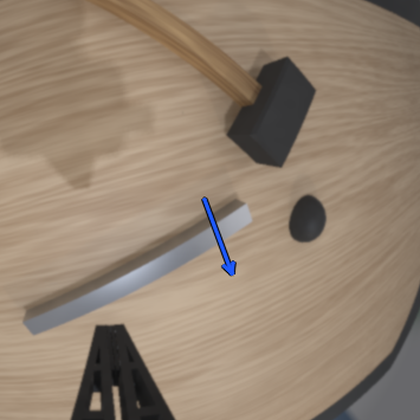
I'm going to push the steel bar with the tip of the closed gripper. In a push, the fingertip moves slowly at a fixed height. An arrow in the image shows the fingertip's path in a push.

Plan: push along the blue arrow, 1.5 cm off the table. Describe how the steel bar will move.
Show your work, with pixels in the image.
The push goes from [204, 199] to [231, 273].
In the image, it goes mostly down.
The center of mass is at [136, 273].
The push's line passes right of the center of mass.
Pushing down, right of the center of mass, turns it clockwise.
Answer: It slides, and turns clockwise by about 25° (seen from above).
